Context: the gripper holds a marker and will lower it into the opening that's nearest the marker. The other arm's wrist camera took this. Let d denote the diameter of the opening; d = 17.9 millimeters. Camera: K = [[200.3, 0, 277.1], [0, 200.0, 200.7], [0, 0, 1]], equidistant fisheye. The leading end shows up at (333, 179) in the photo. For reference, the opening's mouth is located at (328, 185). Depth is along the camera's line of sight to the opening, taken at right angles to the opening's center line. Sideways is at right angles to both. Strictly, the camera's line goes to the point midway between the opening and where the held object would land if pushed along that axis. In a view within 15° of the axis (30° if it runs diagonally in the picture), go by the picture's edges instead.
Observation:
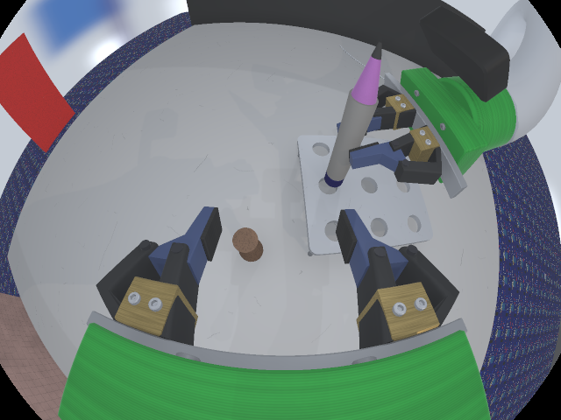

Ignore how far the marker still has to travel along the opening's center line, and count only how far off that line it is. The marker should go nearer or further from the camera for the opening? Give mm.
Nearer, 7 mm.
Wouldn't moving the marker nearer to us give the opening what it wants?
Yes
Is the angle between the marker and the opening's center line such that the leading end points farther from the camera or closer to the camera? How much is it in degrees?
1.7° farther
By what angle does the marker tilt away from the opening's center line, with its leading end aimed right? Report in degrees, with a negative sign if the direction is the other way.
+2.3
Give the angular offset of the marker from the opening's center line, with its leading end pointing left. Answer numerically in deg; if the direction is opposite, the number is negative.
-2.3
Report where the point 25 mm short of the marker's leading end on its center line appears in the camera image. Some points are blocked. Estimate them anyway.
(339, 163)
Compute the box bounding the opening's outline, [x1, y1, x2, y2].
[318, 177, 337, 194]
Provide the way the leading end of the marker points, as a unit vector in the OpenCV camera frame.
[0.04, 0.41, 0.91]
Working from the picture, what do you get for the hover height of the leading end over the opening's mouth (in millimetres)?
2
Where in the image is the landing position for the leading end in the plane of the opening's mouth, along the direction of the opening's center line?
(332, 181)
